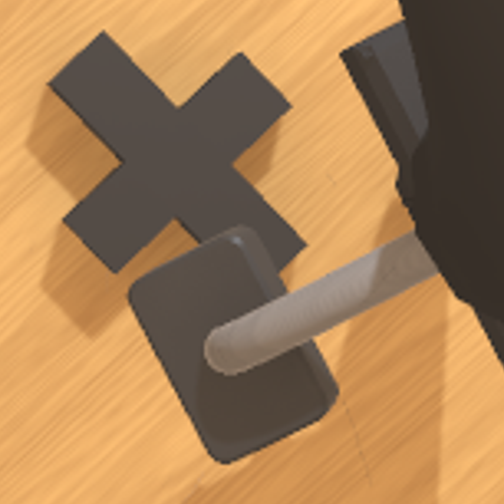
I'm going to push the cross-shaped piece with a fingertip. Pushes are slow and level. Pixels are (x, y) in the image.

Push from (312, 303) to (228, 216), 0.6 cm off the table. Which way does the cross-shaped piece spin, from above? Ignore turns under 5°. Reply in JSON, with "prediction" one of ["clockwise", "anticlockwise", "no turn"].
{"prediction": "no turn"}
